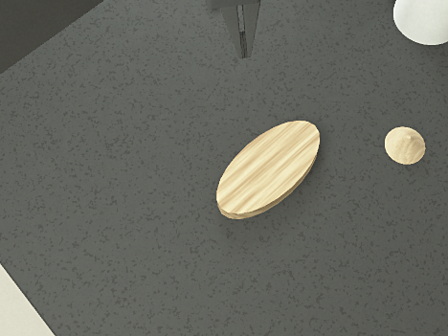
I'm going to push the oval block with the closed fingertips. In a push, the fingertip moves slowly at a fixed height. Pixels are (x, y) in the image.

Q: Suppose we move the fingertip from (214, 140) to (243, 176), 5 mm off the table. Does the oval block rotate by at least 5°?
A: Yes
